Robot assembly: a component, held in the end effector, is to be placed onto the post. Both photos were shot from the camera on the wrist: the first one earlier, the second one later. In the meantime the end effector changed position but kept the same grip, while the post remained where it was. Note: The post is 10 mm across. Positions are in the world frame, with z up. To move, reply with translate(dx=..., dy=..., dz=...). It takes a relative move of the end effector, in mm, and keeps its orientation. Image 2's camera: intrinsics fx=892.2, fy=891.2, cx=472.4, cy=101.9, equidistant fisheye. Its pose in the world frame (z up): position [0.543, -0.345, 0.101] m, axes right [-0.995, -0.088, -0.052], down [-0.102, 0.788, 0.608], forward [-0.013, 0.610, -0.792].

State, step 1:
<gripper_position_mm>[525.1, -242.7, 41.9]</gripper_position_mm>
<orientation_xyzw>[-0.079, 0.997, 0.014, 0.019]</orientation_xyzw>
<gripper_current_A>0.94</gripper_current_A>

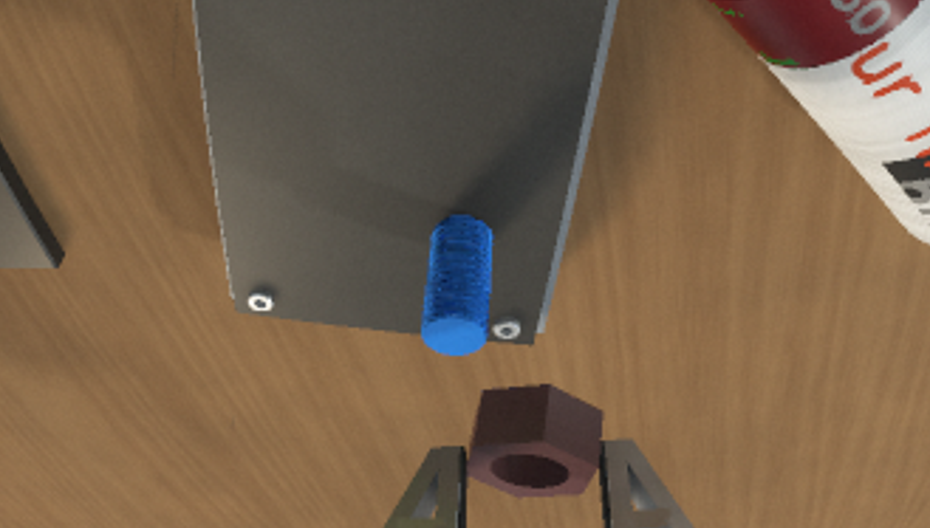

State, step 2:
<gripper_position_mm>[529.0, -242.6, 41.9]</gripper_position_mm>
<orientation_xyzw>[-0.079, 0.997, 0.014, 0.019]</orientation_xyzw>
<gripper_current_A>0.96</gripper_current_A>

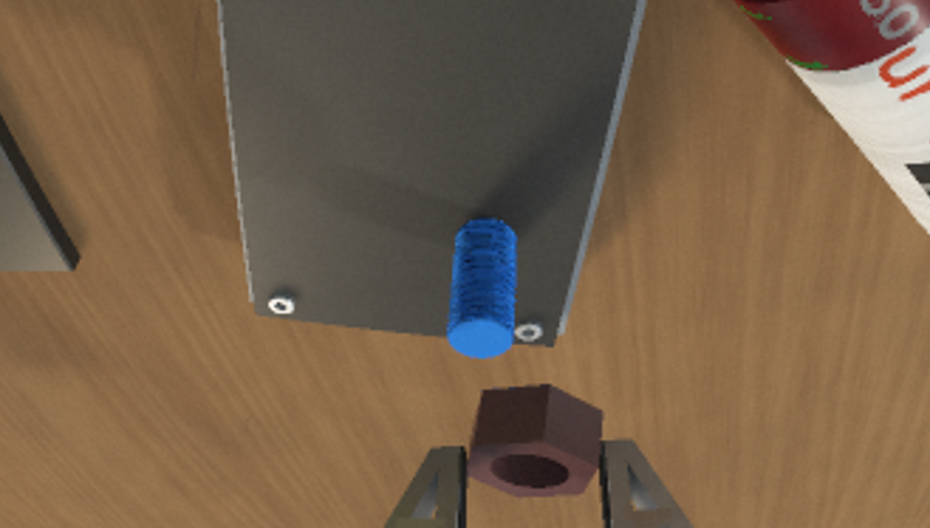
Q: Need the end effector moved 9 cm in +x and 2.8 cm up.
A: translate(dx=90.0, dy=0.0, dz=28.0)
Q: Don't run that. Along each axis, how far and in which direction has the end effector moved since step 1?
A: [3.9, 0.1, 0.0]
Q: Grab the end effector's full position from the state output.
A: [529.0, -242.6, 41.9]
